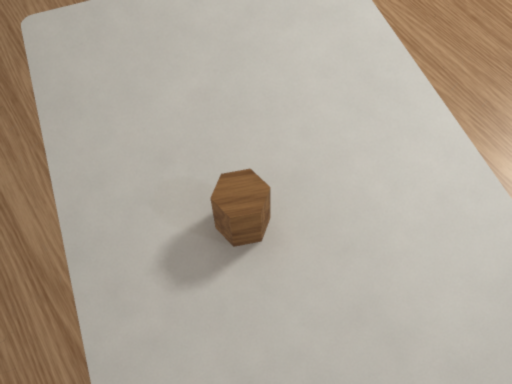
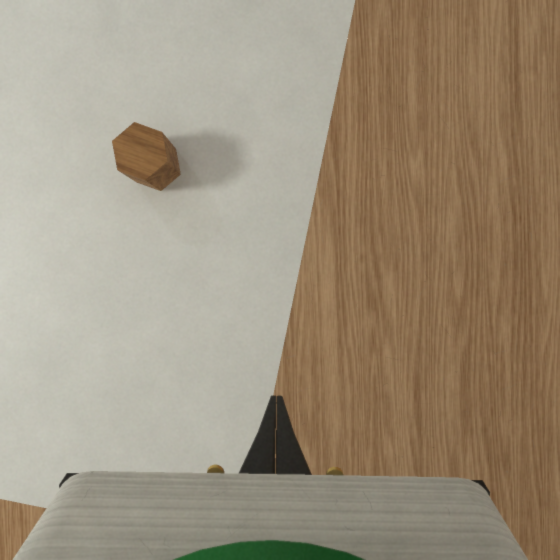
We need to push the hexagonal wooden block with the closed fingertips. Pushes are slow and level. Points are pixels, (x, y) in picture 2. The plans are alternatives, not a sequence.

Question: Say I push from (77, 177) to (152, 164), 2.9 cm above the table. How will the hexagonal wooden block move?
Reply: It slides, and turns counterclockwise by about 35° (seen from above).

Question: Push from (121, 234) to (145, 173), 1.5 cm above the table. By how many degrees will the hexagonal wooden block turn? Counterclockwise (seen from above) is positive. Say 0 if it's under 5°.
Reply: 0

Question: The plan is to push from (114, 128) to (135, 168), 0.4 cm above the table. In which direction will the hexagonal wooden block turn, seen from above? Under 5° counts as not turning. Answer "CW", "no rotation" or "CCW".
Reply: CCW

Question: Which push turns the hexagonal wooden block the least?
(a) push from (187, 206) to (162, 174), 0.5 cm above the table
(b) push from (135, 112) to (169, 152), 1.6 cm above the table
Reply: (a)

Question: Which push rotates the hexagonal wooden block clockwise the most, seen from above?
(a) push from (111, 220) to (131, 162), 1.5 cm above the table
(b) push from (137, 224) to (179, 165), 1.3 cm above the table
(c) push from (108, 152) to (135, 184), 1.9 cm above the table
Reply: (a)
